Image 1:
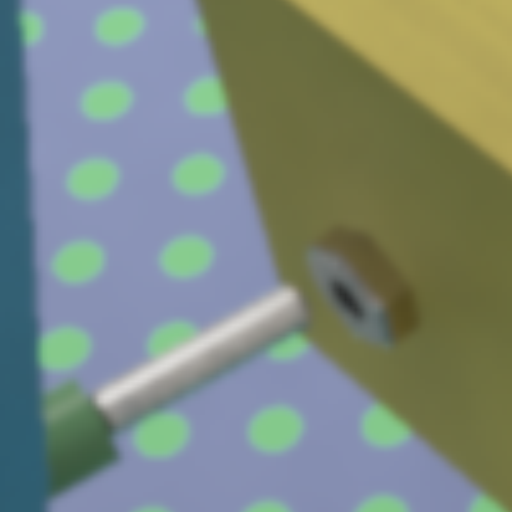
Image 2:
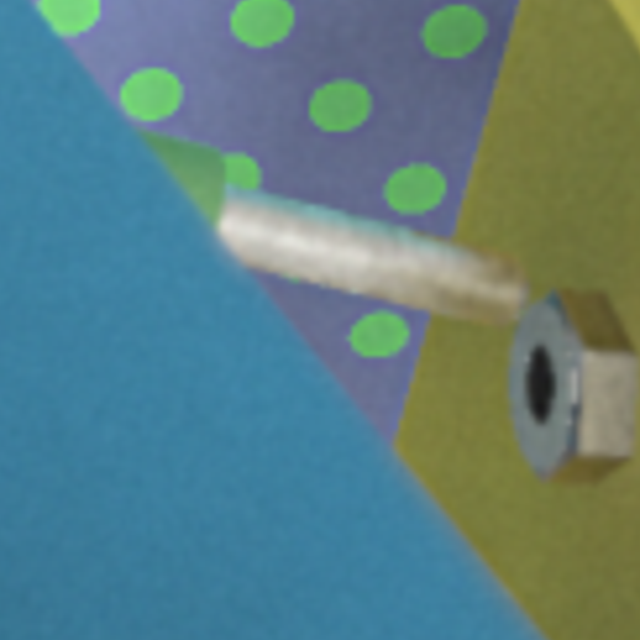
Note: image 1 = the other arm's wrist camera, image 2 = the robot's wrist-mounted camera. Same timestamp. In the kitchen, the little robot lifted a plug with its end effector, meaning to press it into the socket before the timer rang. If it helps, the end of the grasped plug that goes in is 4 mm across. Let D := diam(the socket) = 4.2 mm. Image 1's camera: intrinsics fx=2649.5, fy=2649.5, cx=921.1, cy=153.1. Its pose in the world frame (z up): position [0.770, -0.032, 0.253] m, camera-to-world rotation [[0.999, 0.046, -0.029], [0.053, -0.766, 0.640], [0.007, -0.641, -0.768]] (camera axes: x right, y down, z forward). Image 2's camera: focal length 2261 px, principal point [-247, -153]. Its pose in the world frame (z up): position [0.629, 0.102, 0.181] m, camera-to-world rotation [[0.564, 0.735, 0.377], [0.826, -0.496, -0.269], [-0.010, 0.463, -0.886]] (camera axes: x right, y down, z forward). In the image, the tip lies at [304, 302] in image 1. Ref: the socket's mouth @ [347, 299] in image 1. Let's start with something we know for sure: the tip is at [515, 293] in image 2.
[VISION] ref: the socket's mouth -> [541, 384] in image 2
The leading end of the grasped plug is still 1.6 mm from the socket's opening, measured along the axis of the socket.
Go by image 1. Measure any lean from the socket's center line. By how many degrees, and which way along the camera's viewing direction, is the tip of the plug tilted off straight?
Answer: 7° toward the camera
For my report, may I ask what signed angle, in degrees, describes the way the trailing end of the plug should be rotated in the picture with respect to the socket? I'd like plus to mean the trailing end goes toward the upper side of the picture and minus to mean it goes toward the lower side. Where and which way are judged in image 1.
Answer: -8°
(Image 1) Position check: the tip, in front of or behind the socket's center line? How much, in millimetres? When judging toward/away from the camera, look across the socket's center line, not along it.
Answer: behind, 4 mm
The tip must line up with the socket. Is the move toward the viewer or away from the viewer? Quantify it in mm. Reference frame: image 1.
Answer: toward, 4 mm
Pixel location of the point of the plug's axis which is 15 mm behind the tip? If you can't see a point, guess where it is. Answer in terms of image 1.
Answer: [132, 399]
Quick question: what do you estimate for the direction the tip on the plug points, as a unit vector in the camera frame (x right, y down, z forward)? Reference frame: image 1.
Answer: [0.80, -0.48, 0.38]
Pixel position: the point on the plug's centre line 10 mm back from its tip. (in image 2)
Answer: [340, 250]
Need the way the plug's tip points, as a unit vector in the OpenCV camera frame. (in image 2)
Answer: [0.96, 0.25, 0.09]
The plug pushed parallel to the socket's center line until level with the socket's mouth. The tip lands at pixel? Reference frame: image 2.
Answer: [545, 295]
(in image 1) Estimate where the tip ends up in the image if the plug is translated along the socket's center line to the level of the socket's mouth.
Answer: [320, 290]
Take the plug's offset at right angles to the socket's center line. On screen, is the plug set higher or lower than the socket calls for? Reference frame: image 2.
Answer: higher
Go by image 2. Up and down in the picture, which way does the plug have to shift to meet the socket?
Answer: Down
